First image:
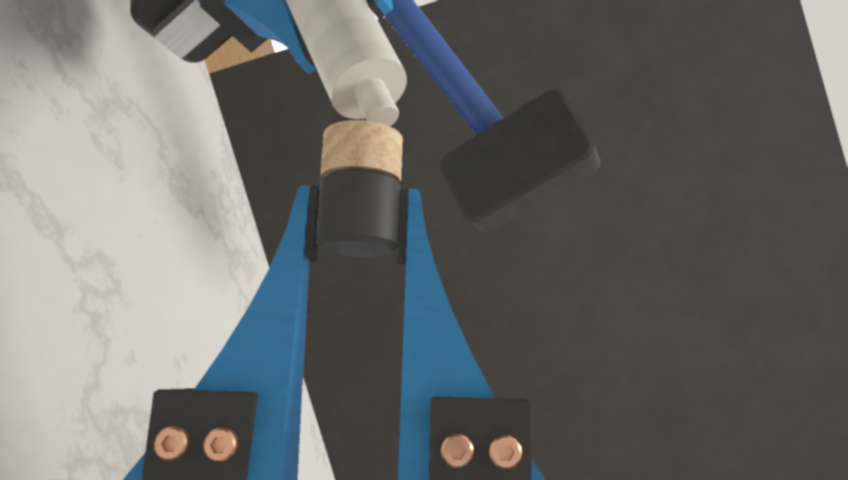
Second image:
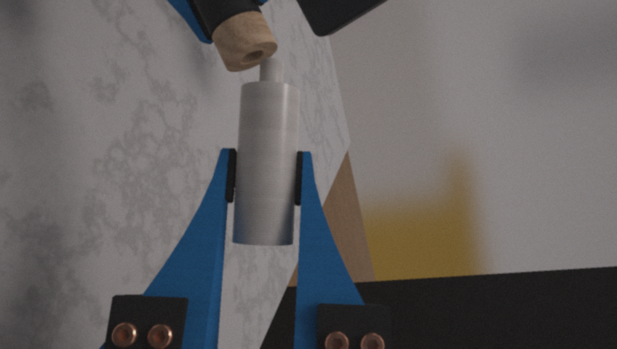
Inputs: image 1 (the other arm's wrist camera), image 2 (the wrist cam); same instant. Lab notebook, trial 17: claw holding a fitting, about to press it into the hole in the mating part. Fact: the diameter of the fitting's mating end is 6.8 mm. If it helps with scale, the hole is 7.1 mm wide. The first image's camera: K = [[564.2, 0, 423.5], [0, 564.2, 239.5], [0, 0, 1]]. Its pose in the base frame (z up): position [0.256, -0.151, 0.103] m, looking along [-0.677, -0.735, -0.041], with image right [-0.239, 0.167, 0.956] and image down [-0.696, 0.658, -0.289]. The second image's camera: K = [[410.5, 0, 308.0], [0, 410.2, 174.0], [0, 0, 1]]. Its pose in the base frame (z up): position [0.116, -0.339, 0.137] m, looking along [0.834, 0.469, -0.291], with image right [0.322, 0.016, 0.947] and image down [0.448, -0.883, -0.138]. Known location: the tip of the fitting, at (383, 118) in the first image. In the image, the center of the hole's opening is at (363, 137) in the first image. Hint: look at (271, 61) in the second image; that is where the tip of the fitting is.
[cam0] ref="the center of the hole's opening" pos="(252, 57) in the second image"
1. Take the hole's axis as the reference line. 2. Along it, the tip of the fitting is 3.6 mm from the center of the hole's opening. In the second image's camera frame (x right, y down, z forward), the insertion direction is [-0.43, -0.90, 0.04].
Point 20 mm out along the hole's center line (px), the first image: (368, 52)
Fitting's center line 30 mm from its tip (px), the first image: (337, 24)
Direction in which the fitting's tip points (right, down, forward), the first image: [0.39, 0.81, -0.43]
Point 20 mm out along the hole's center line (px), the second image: (281, 119)
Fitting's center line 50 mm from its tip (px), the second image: (263, 236)
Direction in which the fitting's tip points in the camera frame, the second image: [0.04, -1.00, 0.08]
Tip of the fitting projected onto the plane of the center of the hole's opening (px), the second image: (266, 50)
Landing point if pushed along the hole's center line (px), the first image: (383, 134)
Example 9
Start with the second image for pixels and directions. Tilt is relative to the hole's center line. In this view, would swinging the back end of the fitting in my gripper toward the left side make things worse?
Yes
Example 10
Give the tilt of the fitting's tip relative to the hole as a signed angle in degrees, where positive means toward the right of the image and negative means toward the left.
+28°
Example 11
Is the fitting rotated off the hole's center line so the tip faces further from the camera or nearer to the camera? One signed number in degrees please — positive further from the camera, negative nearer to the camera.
3
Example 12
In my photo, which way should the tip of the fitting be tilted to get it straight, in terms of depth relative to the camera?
Toward the camera
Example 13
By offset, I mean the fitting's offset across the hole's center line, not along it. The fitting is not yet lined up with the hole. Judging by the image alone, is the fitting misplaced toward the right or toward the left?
Toward the right
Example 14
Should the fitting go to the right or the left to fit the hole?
It should go to the left.
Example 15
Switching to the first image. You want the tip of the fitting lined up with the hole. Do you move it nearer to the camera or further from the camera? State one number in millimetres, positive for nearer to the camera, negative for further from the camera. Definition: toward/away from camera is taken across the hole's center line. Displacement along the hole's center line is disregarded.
-2.2
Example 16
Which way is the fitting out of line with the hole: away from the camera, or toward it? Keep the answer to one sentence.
It is out of line toward the camera.
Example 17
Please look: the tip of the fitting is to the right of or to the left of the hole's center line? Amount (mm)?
Right, 4.1 mm
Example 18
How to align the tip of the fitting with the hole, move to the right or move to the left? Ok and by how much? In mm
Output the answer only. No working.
Left, 4.1 mm
